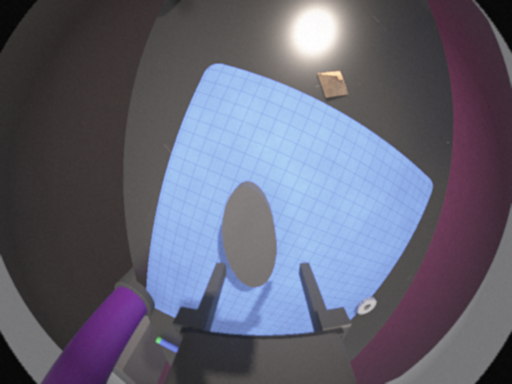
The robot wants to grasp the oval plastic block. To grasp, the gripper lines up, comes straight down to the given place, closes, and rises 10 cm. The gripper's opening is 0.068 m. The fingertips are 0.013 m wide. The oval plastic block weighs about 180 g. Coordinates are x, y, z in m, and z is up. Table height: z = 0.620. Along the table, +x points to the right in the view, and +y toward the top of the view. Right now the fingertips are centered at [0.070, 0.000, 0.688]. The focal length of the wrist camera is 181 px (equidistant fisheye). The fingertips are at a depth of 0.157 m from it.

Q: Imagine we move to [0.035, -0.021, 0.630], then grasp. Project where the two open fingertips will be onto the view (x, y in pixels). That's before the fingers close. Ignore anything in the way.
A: [208, 252] and [261, 254]

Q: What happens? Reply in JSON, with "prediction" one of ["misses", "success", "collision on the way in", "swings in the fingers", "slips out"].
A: {"prediction": "collision on the way in"}

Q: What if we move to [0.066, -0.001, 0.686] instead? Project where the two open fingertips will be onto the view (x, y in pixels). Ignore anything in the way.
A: [222, 266] and [294, 267]

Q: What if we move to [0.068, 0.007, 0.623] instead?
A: [233, 232] and [288, 231]

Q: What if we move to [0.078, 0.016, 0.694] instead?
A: [232, 256] and [310, 256]

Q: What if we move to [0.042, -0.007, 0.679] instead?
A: [202, 265] and [268, 267]
